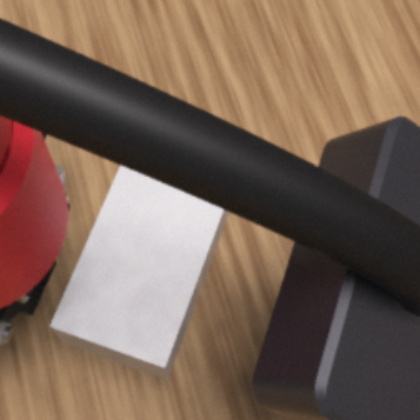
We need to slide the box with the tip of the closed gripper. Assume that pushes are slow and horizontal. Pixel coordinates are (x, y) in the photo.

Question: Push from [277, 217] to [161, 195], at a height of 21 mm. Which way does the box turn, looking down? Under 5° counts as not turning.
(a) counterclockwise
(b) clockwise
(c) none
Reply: a

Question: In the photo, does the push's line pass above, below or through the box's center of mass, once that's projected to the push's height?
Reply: Above it

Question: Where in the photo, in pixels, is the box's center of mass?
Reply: [148, 260]

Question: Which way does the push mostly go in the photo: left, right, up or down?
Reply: left
